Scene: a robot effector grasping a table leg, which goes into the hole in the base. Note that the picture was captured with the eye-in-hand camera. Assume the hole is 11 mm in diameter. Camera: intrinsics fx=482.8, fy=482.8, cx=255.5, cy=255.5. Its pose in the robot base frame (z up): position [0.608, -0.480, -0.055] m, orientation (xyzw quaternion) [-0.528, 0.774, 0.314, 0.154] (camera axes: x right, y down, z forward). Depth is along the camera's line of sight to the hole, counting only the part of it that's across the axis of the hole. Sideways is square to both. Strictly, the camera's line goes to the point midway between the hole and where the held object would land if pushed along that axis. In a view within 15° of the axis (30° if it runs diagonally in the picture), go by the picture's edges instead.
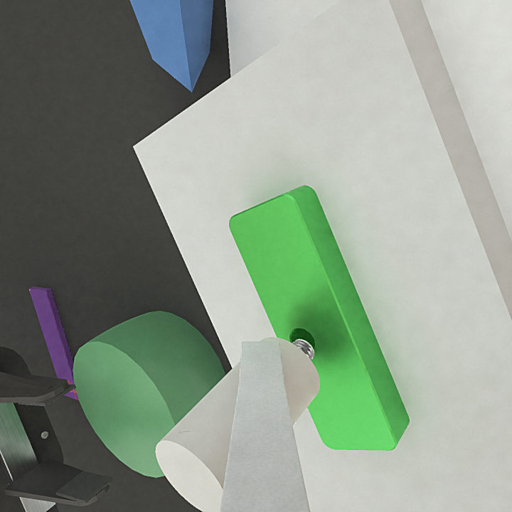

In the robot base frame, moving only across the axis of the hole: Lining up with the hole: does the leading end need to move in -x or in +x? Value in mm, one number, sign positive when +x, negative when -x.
+2.7
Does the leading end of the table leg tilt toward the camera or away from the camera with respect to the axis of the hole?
Toward
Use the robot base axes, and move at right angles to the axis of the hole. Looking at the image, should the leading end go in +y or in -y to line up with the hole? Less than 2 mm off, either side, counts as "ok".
ok
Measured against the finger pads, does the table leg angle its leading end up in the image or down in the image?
Up
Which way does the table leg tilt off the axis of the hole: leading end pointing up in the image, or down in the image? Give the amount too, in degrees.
Up, 4°
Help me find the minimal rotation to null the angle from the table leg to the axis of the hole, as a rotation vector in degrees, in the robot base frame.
[4, 6, 0]
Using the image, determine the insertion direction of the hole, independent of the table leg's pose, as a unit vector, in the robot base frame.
[0.00, 0.00, -1.00]
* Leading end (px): (304, 348)
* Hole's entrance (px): (302, 341)
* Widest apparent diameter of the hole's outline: 28 px
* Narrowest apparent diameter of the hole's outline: 20 px
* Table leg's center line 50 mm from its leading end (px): (226, 437)
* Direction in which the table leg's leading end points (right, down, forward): [0.57, -0.44, 0.69]
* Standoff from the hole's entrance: 1.3 mm
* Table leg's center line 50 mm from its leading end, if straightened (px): (226, 422)
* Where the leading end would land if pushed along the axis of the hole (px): (305, 347)
